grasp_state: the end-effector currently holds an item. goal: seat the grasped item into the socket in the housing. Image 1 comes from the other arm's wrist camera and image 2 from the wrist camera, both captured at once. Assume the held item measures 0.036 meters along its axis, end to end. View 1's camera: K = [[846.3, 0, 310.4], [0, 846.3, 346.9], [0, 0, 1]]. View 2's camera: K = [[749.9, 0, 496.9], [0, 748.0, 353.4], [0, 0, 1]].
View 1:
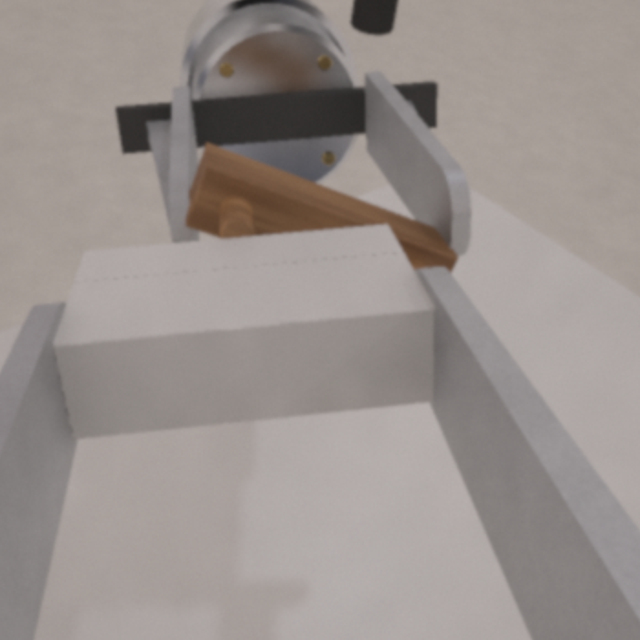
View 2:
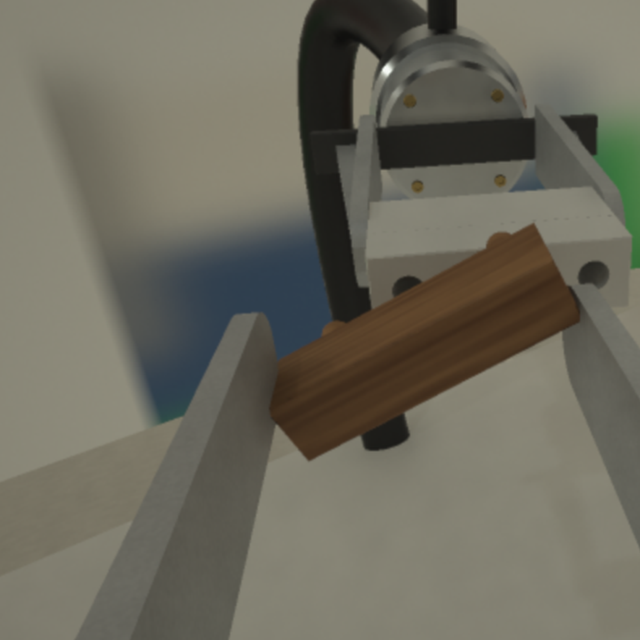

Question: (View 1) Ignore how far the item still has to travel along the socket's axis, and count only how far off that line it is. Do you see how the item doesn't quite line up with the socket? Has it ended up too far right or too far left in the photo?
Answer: It's ended up too far right.

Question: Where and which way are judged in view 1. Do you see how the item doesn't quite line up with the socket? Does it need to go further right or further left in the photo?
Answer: It needs to go further left.

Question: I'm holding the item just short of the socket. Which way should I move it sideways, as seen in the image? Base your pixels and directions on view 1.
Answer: Left.
